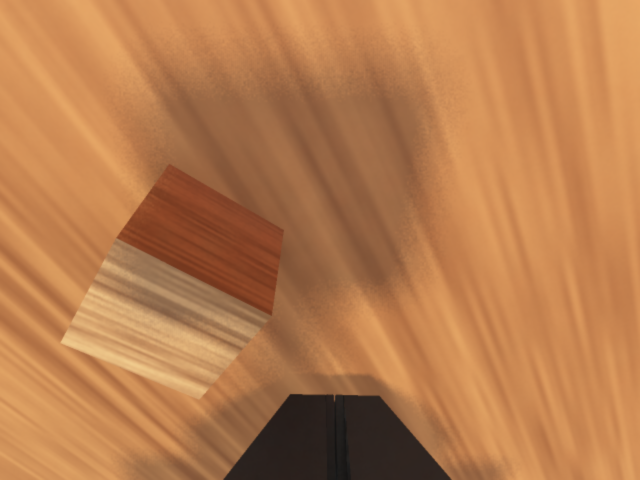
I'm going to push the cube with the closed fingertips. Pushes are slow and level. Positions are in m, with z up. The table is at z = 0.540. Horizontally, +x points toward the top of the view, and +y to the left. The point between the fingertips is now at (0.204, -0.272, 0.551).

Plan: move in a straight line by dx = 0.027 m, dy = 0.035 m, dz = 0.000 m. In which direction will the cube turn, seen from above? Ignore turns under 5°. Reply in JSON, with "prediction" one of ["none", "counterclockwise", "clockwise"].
{"prediction": "clockwise"}
